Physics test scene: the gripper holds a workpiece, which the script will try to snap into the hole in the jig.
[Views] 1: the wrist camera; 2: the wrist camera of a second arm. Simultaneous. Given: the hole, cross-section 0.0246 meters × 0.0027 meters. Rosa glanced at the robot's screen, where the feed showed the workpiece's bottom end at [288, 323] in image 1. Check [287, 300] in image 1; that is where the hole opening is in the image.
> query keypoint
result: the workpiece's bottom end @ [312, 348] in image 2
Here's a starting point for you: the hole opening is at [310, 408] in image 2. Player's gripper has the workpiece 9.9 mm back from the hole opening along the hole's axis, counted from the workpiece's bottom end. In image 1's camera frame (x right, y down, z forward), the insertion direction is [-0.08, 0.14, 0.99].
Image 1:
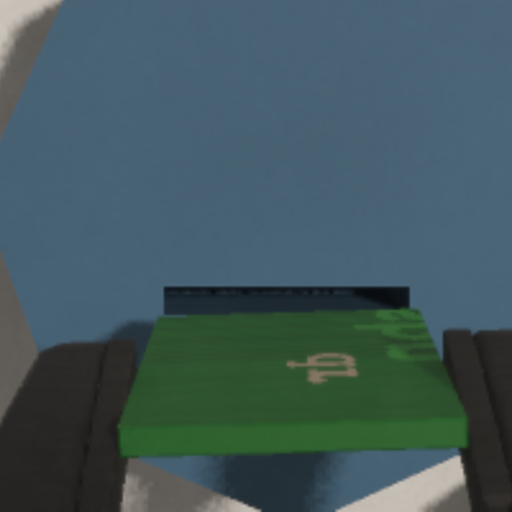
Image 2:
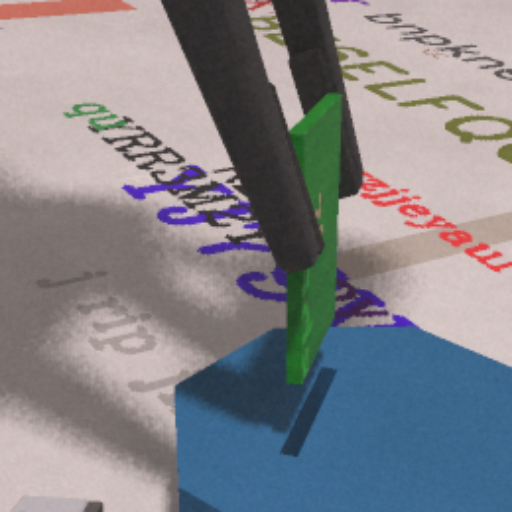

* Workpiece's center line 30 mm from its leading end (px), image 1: [292, 429]
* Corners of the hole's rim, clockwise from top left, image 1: [164, 286], [409, 286], [409, 313], [163, 314]
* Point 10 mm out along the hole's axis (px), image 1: [298, 317]
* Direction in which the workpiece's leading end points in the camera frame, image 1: [0.02, 0.07, 1.00]
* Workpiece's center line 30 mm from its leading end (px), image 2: [316, 128]
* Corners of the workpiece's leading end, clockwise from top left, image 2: [321, 316], [334, 317], [301, 385], [286, 384]
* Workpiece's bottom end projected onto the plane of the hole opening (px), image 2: [308, 405]
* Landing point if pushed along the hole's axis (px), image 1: [278, 306]
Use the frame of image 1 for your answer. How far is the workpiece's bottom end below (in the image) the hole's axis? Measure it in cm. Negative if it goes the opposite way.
0.05
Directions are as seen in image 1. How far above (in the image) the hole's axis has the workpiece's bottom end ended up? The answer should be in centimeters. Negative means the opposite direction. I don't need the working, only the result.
-0.05
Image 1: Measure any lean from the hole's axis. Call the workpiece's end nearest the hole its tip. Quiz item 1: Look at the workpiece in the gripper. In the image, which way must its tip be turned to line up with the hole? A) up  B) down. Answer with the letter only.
B
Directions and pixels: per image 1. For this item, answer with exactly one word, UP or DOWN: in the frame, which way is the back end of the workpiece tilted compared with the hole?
DOWN
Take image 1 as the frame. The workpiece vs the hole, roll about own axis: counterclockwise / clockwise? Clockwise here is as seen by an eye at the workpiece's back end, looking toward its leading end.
Counterclockwise
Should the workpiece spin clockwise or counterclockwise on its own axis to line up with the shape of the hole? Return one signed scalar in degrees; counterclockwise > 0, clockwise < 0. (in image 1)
-3
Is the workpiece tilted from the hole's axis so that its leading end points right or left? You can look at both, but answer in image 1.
Right
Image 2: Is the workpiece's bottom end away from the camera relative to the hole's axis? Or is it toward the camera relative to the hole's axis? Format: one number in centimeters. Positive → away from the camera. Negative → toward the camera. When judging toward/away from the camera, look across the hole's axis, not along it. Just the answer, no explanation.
0.10
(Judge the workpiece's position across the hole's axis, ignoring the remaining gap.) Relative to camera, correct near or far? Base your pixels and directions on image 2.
Near
